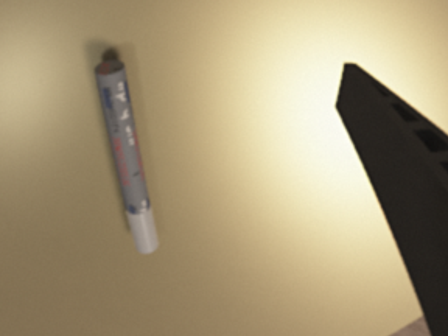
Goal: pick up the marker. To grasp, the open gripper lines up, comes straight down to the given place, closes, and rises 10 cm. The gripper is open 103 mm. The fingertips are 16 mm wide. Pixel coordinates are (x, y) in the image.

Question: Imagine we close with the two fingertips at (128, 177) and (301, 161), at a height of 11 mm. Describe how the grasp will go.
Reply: A finger hits the marker on the way in.
